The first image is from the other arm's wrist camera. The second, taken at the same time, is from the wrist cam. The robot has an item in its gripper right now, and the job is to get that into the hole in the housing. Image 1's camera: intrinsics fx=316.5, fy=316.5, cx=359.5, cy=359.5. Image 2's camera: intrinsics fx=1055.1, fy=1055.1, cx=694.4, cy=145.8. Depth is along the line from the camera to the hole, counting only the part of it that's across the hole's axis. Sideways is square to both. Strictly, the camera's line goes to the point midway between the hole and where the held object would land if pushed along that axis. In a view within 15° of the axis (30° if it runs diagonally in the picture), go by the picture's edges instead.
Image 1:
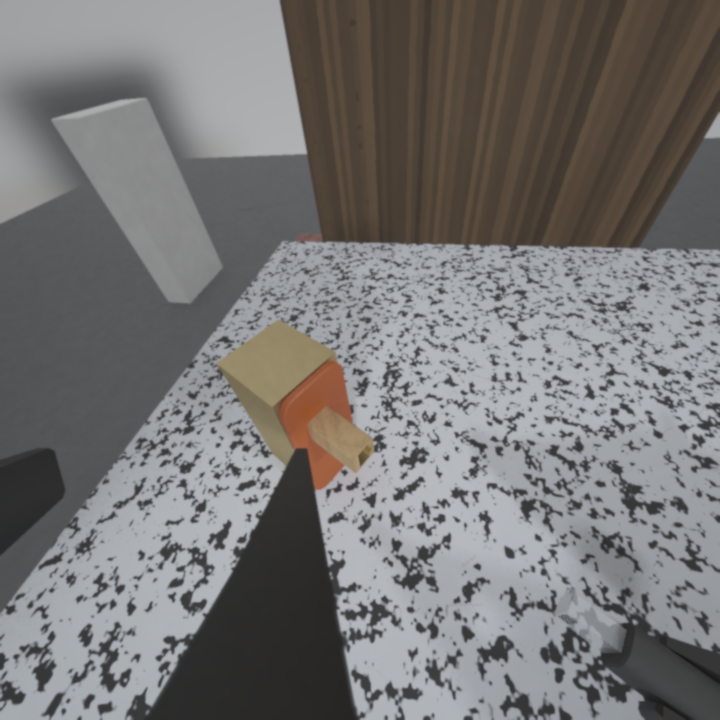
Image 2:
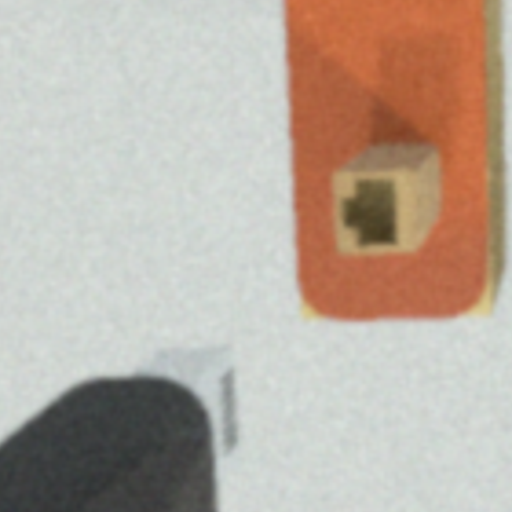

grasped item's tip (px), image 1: (563, 604)
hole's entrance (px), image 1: (364, 455)
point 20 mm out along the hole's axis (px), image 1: (399, 482)
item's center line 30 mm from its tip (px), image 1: (675, 687)
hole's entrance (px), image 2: (376, 212)
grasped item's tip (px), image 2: (201, 403)
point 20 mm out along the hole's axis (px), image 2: (351, 239)
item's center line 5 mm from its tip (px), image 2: (182, 424)
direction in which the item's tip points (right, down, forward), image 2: [-0.10, -0.15, 0.98]
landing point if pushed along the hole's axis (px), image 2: (376, 211)
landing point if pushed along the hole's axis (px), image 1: (363, 456)
